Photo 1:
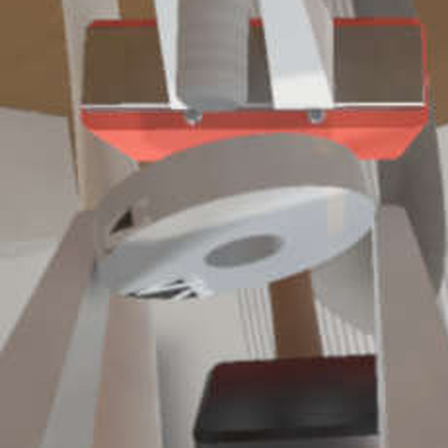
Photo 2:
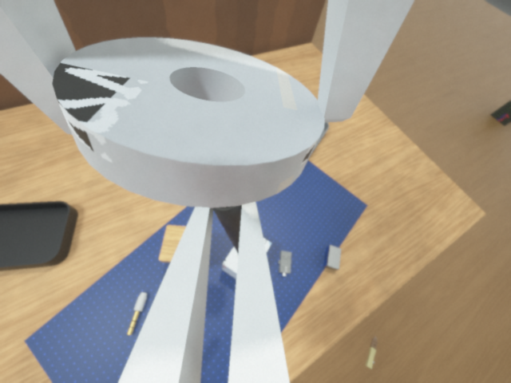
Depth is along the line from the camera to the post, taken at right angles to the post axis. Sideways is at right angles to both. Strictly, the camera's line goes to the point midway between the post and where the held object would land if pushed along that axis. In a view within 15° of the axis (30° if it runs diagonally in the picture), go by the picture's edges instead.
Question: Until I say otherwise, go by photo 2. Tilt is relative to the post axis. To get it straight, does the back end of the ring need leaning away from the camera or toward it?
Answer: Toward the camera

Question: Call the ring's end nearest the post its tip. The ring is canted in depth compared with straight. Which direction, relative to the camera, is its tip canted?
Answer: Toward the camera

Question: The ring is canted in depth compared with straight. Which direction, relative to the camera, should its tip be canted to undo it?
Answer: Away from the camera

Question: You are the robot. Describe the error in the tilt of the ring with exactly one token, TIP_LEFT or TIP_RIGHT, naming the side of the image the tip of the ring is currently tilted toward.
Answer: TIP_LEFT

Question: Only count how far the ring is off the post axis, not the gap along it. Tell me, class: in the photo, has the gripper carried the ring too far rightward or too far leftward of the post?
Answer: It has carried it too far rightward.

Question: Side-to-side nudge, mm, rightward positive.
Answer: -2 mm

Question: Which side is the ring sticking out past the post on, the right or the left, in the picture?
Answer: right

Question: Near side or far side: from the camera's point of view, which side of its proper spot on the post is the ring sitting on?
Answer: Near side

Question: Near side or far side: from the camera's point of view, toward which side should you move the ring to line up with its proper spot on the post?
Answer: Far side

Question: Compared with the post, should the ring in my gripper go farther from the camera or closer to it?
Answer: It should go farther from the camera.
